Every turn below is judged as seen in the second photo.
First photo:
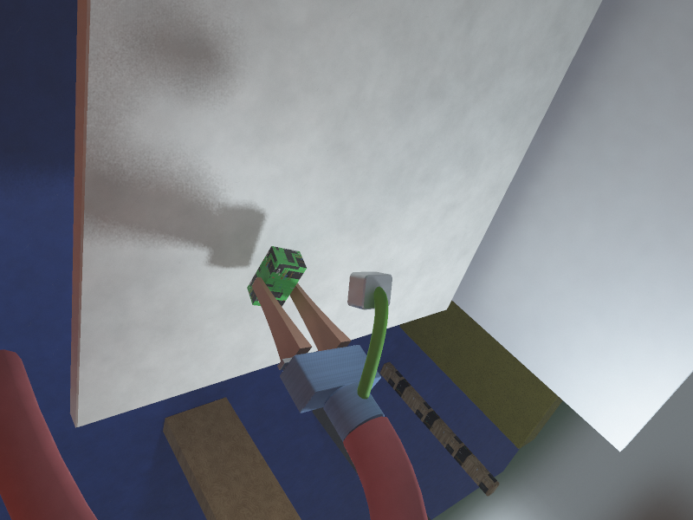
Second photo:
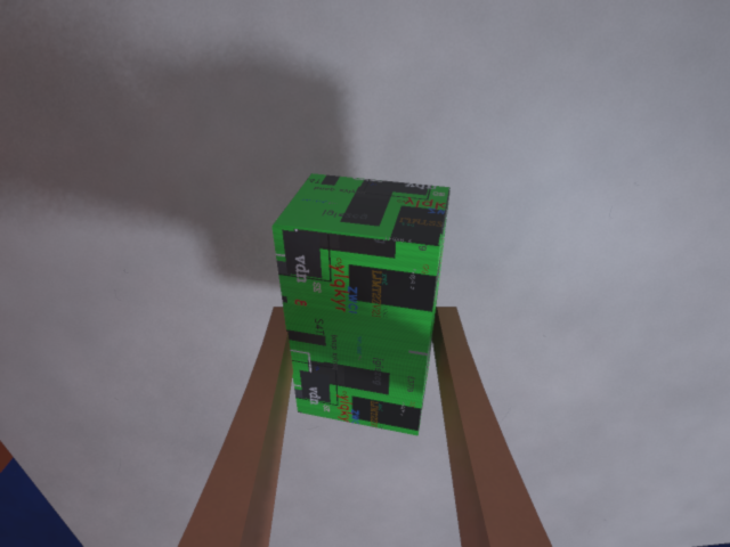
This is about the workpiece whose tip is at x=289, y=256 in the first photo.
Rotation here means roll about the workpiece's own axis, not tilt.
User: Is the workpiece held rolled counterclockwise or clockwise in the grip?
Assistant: clockwise
